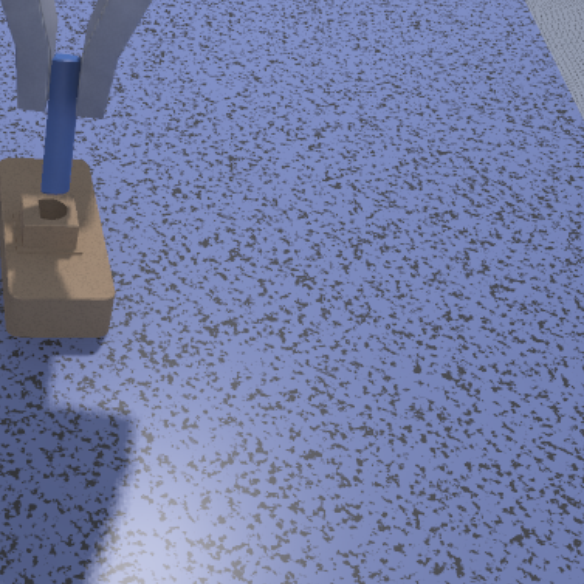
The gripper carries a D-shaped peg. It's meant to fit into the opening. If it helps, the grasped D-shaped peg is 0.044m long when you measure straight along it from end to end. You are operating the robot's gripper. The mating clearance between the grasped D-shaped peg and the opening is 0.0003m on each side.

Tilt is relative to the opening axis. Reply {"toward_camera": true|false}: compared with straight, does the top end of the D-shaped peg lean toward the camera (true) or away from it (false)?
{"toward_camera": false}
